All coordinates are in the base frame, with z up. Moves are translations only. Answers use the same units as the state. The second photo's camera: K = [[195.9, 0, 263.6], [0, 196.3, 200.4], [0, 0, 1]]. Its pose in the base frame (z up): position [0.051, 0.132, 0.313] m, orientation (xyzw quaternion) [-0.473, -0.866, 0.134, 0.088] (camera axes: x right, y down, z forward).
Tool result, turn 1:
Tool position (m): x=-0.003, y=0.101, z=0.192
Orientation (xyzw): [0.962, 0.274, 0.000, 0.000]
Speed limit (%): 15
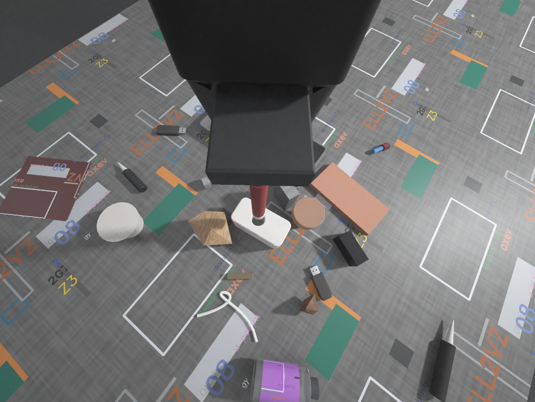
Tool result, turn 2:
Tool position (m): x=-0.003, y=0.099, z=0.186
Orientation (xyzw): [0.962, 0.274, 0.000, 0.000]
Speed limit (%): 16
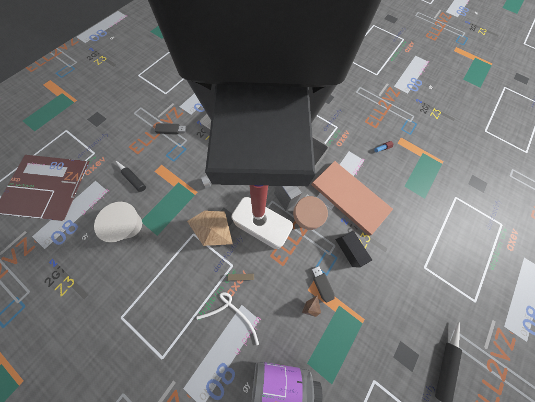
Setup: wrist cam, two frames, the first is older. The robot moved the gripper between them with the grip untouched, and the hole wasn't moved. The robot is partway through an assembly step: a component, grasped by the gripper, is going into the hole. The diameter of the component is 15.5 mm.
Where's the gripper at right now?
x=-0.003, y=0.099, z=0.186
